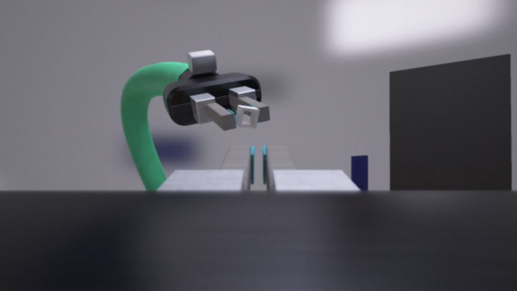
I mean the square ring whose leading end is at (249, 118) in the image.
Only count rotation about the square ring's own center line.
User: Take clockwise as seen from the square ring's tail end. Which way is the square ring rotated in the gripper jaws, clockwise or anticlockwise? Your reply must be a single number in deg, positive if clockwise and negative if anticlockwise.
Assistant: -18.6

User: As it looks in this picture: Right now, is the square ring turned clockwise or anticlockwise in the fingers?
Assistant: Clockwise
